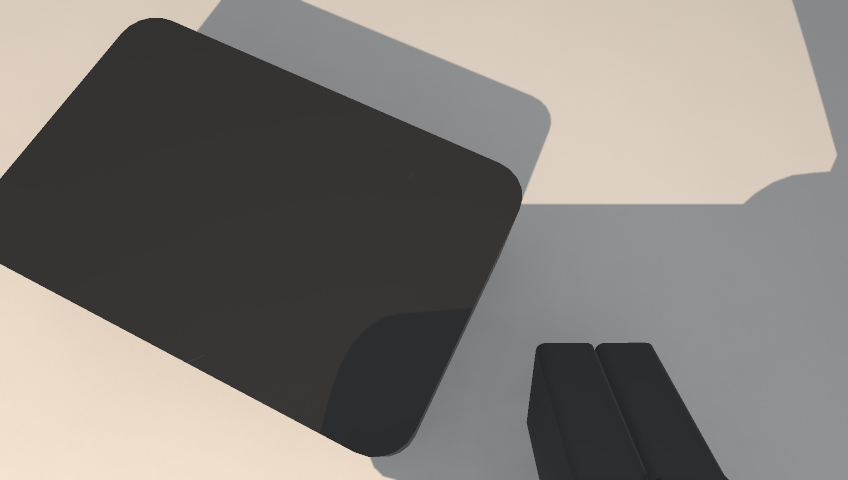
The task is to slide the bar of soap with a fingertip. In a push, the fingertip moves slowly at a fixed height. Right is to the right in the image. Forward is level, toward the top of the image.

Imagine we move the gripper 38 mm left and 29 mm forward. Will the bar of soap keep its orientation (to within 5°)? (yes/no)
no
